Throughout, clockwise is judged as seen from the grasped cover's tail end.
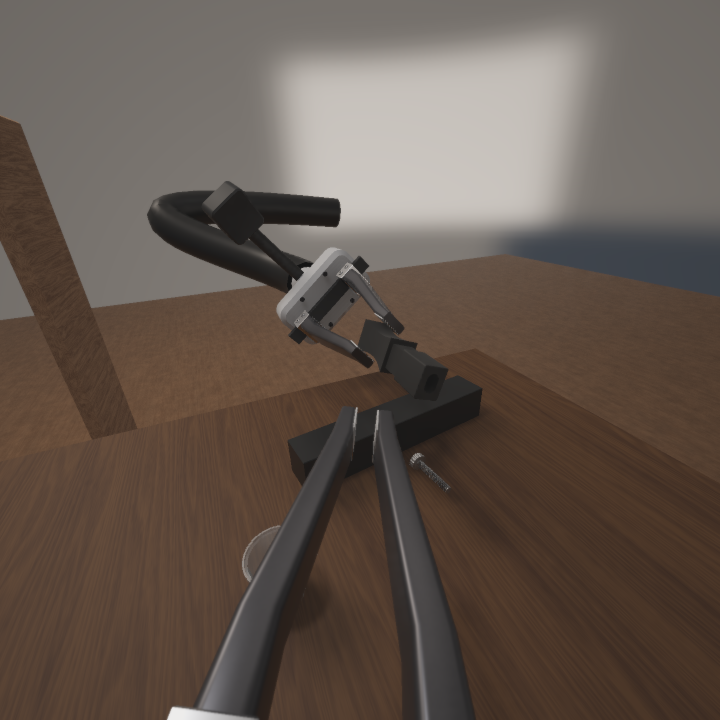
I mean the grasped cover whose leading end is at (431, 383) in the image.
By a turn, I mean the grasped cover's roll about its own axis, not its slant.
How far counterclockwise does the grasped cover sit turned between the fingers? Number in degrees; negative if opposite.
-28.3
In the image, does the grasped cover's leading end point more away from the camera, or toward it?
Toward
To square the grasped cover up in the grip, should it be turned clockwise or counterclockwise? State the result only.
Counterclockwise
